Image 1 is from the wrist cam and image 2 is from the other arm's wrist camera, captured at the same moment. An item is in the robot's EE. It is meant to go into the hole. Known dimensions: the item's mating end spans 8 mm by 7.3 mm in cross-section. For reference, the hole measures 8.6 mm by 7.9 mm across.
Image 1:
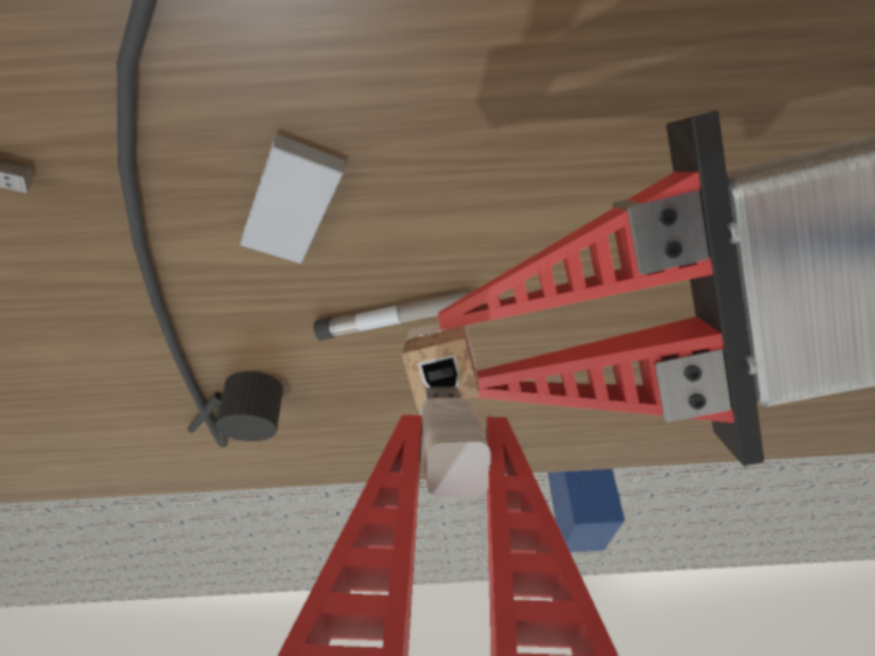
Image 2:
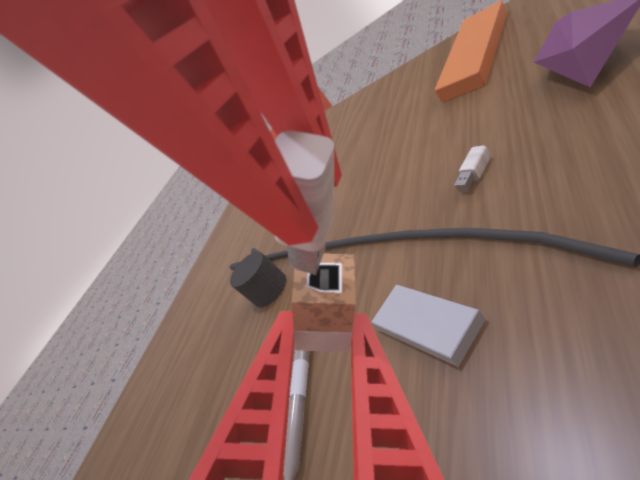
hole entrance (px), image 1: x=440, y=375
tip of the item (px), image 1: x=441, y=400
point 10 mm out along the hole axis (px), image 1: x=439, y=389
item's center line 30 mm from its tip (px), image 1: x=455, y=459
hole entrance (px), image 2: x=324, y=277
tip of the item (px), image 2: x=306, y=258
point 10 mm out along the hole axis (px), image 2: x=325, y=250
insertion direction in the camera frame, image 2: [-0.01, 0.70, 0.71]
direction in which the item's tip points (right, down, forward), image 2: [0.02, 0.61, 0.79]
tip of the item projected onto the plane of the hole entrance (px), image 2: x=307, y=273
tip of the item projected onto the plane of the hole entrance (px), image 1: x=441, y=392
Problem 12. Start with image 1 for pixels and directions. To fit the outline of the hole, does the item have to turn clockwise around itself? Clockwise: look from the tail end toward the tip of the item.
no
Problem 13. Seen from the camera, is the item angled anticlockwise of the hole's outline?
No
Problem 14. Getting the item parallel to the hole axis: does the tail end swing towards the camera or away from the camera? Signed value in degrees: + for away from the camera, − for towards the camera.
1
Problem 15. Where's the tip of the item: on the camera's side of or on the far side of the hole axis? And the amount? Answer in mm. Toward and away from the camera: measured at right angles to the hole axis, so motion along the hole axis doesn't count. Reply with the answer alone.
far side, 4.6 mm
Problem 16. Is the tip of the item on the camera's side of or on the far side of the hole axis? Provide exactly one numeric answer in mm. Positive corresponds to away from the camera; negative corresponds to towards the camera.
4.6
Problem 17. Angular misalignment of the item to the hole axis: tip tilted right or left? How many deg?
left, 7 degrees
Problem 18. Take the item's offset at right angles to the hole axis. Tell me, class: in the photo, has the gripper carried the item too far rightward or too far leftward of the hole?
It has carried it too far rightward.
